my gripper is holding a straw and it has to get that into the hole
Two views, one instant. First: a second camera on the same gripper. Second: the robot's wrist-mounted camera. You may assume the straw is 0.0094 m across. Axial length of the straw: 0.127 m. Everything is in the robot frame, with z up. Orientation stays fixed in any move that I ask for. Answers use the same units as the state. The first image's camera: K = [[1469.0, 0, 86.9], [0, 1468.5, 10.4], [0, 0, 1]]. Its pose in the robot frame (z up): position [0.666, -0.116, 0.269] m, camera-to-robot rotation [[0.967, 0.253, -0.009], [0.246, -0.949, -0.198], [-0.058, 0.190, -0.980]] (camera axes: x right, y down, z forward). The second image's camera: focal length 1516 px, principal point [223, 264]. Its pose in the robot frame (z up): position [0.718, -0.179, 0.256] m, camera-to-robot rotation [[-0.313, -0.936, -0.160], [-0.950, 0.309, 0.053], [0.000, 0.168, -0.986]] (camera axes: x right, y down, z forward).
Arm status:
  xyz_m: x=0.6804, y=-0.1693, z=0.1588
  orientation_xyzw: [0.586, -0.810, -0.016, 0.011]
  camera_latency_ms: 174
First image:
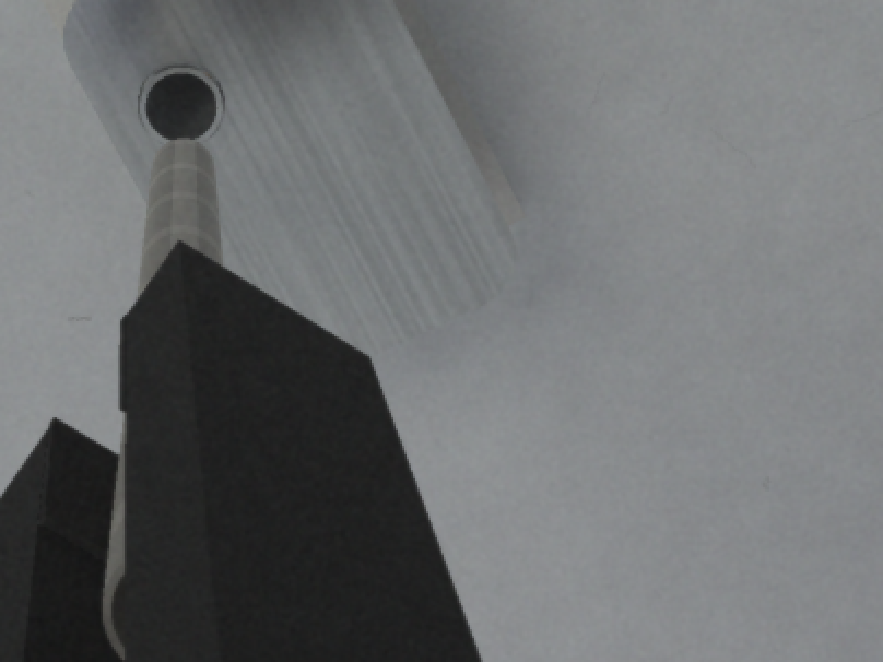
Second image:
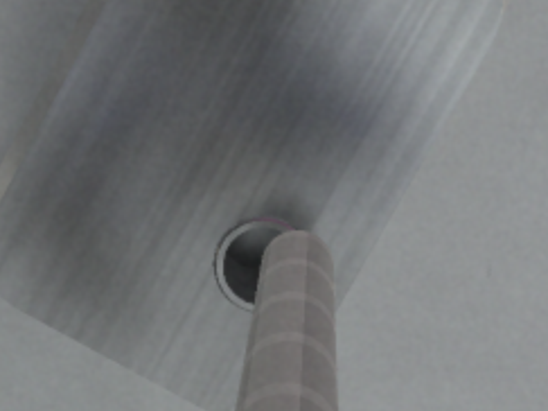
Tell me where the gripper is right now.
x=0.6804, y=-0.1693, z=0.1588

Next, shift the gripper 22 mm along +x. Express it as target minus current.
x=0.0220, y=0.0000, z=0.0000
